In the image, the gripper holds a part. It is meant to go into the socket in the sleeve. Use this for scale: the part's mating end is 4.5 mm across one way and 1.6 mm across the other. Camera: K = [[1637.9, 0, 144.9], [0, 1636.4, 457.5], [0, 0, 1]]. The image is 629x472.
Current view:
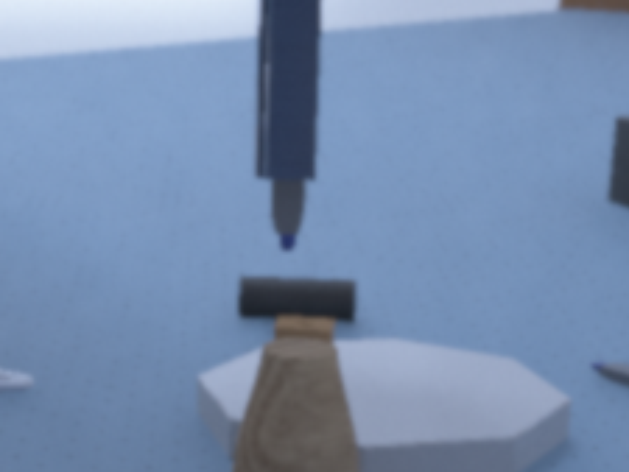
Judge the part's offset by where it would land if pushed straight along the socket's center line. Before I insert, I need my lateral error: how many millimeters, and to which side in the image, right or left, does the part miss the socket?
5.5 mm, left

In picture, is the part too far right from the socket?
No

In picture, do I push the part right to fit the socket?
Yes
